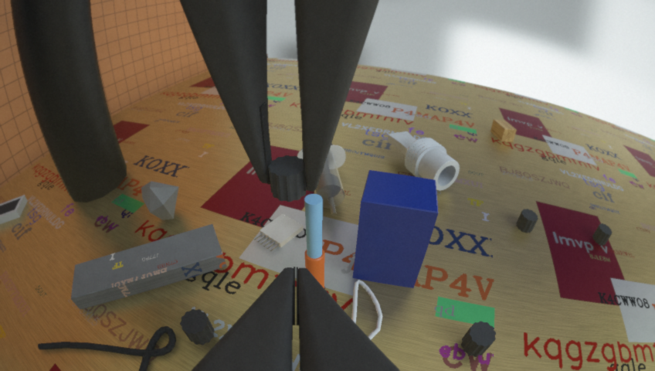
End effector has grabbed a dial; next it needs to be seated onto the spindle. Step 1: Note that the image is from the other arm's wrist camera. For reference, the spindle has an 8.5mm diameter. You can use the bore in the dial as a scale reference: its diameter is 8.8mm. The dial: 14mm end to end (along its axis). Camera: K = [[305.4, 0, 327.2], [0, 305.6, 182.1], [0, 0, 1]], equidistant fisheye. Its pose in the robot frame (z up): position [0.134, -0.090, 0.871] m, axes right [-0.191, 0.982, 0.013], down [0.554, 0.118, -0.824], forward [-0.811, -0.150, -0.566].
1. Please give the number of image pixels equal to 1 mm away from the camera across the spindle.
1.3

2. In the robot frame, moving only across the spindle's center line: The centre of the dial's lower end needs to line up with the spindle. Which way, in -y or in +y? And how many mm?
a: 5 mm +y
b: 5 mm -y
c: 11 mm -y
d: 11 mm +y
d

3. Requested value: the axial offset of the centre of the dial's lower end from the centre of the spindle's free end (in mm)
4 mm

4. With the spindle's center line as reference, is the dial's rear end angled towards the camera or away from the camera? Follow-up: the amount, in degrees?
towards, 2 deg

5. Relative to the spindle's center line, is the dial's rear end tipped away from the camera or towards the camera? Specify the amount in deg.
towards, 2 deg

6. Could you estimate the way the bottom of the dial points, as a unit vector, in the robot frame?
[-0.04, -0.01, -1.00]

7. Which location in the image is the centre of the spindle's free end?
[313, 199]

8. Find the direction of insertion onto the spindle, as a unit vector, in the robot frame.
[0.00, 0.00, -1.00]

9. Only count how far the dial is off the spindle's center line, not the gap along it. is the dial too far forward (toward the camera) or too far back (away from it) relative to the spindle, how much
too far back, 2 mm

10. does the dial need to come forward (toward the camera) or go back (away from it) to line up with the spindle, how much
forward, 2 mm

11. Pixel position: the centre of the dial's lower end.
[289, 190]

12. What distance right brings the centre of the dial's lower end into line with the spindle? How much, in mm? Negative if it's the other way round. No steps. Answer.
11

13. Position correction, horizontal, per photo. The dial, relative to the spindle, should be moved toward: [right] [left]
Right

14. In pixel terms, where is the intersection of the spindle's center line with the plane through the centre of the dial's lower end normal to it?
[313, 191]

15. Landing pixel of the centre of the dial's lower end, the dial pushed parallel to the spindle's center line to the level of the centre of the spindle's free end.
[289, 197]

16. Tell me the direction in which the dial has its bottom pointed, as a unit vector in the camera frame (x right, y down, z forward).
[-0.01, 0.80, 0.60]
